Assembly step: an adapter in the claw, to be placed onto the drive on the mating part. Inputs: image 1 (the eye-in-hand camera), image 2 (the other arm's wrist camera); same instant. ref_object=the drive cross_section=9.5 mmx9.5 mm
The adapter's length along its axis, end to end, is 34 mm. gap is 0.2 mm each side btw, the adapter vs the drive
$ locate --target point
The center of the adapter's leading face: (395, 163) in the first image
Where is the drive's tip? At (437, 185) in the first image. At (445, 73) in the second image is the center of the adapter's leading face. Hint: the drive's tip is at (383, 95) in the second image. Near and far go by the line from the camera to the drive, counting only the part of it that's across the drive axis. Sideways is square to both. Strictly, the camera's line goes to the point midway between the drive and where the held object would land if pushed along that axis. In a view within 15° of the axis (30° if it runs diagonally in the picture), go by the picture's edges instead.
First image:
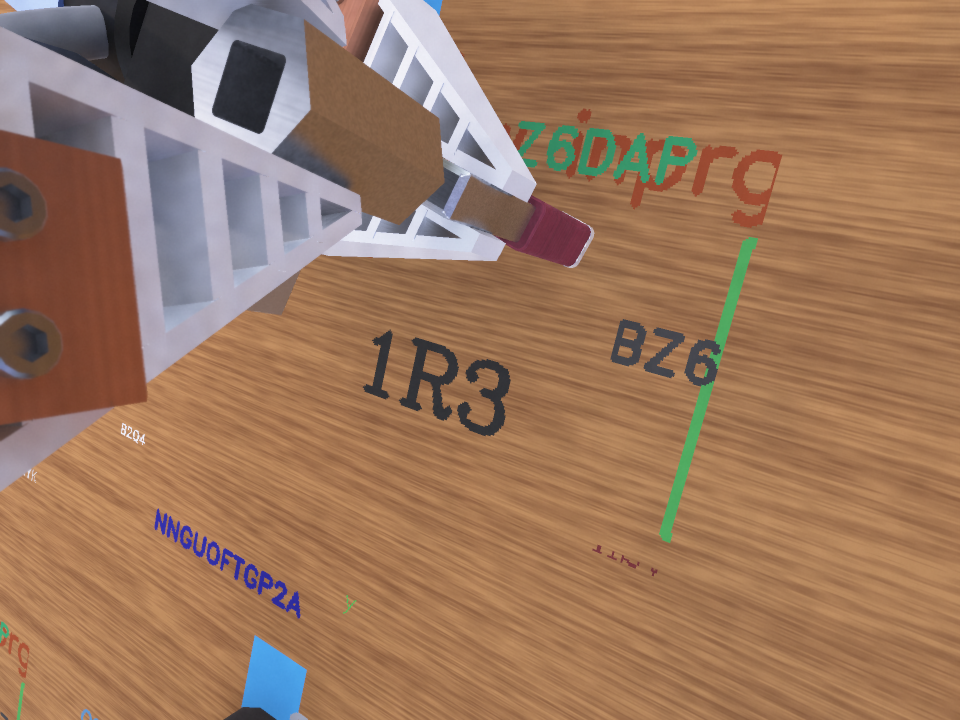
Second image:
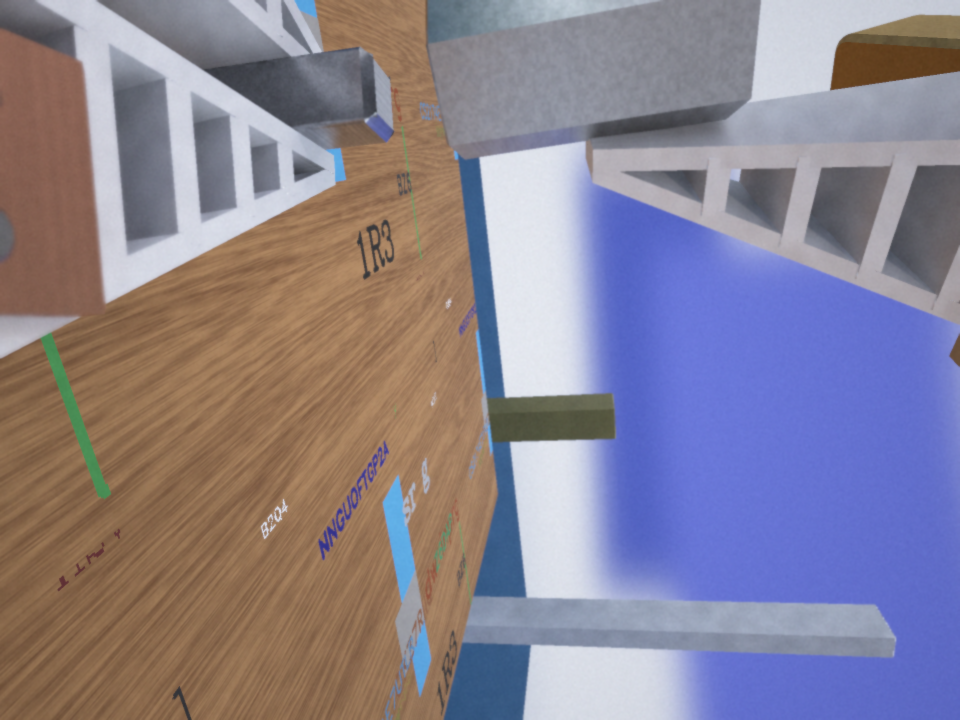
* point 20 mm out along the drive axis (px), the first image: (373, 157)
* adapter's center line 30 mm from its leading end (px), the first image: (270, 98)
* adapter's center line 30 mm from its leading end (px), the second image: (697, 29)
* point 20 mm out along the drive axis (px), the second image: (534, 76)
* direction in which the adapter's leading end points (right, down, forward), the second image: [-0.98, 0.10, 0.16]
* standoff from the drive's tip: 9.3 mm
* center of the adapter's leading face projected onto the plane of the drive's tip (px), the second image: (374, 83)
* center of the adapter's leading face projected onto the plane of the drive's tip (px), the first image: (423, 175)
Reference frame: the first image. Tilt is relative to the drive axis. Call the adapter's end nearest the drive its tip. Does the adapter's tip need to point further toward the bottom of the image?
No
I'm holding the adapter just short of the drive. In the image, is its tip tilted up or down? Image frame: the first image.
Down
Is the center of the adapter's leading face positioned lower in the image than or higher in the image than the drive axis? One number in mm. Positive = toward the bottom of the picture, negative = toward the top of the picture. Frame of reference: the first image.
-0.5
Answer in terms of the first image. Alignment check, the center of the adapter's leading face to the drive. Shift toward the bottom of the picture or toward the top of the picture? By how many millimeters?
down, 0.5 mm
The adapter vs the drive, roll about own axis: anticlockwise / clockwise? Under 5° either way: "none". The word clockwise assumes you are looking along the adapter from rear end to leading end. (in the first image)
anticlockwise
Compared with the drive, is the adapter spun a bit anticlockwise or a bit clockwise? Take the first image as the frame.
anticlockwise
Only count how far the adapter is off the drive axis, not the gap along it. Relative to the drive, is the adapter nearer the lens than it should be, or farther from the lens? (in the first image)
Farther
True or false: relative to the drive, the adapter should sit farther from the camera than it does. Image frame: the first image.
False
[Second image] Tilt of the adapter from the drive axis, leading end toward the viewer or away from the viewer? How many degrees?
toward, 1°
